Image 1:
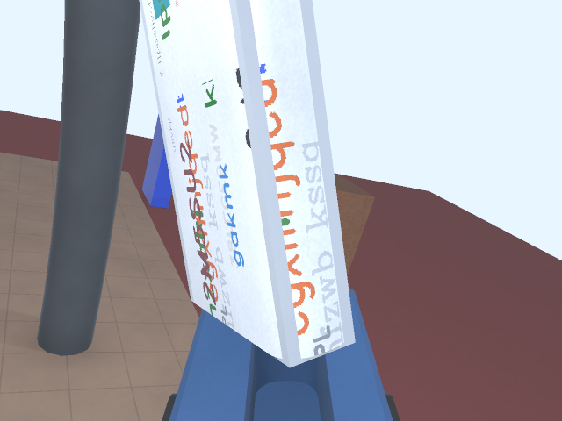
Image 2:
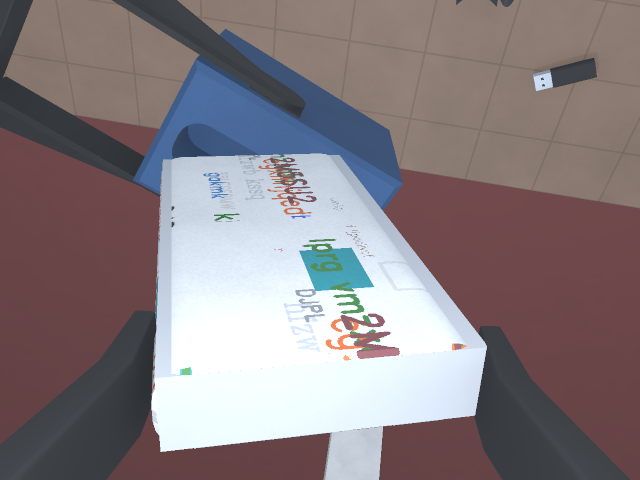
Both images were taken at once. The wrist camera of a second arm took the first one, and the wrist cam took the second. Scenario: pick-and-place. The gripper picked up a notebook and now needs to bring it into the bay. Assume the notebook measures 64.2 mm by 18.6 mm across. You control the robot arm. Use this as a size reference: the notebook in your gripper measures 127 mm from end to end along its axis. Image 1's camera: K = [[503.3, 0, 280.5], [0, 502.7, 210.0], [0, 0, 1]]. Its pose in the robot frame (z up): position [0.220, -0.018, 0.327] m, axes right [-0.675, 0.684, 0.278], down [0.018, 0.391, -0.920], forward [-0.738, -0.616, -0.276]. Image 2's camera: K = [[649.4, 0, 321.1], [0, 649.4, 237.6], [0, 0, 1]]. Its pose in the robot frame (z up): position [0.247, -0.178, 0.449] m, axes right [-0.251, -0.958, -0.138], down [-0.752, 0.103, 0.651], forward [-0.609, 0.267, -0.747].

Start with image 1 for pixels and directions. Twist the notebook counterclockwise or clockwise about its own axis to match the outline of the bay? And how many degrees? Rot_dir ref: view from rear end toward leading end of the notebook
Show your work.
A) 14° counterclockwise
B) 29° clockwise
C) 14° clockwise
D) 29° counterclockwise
Across its leading end, its midline runs from [230, 327] to [286, 309]
Matched to the bay, that would run from [228, 322] to [290, 314]
So it's rolled about 29° counterclockwise
Answer: B

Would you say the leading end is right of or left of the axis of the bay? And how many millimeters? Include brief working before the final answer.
Leading end at [259, 318], bay at [288, 368]
Gap along the axis ≈ 17.5 mm
Pushed straight in, it lands at [260, 373]
Its miss has a component of 27.9 px left
Scale that way ≈ 3.59 px/mm
Offset = 27.9 / 3.59 = 7.8 mm
Answer: 7.8 mm left

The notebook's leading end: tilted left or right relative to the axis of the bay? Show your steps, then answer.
Leading end at [259, 318]
50 mm back along its center line: [230, 129]
If it were straight, that would be at [256, 130]
The difference has a component of 28.3 px left
At about 4.13 px/mm, that's 28.3 / 4.13 = 6.9 mm
Its rear end leans asin(6.9 / 50) = 8° that way, so its leading end points right
Answer: right

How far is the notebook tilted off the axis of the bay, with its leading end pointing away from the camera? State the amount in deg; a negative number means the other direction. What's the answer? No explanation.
-10

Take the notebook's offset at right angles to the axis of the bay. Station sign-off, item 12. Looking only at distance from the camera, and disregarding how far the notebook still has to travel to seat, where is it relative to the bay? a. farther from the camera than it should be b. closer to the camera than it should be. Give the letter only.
b

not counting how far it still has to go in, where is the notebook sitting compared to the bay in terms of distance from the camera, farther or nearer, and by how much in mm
nearer, 2.5 mm
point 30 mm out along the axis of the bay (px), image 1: [288, 271]
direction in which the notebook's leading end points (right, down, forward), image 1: [0.14, 0.98, 0.14]
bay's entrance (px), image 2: [253, 182]
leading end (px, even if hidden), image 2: [252, 179]
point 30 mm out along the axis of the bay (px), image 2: [243, 213]
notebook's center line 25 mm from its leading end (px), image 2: [260, 204]
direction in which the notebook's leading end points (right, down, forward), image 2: [-0.21, -0.41, 0.89]
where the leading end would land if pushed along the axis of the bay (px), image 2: [257, 162]

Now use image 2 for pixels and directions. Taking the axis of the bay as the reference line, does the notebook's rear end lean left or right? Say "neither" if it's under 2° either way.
right

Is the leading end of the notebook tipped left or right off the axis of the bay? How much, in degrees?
12° left
